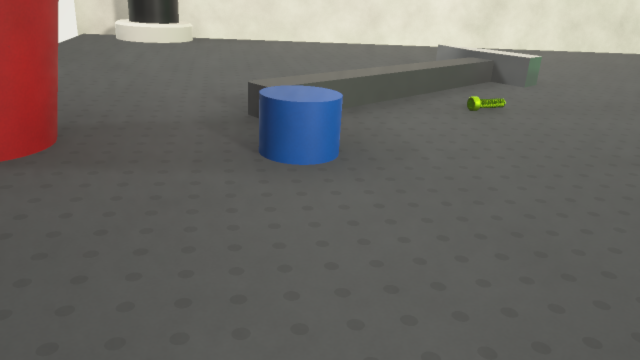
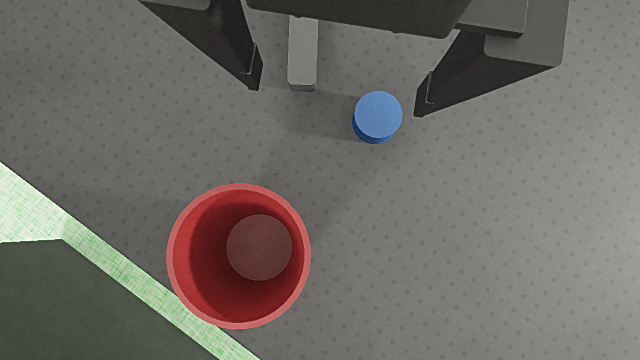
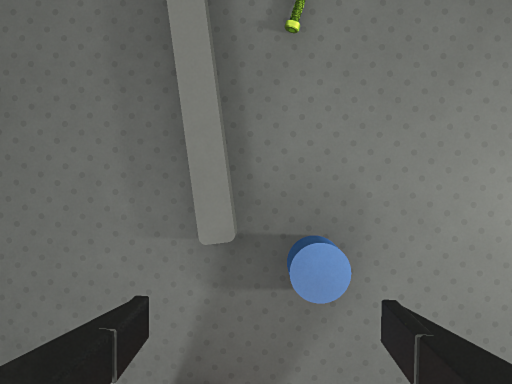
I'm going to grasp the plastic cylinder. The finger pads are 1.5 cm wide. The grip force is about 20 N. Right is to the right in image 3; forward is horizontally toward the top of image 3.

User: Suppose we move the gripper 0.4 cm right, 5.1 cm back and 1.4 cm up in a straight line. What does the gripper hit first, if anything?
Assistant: Nothing
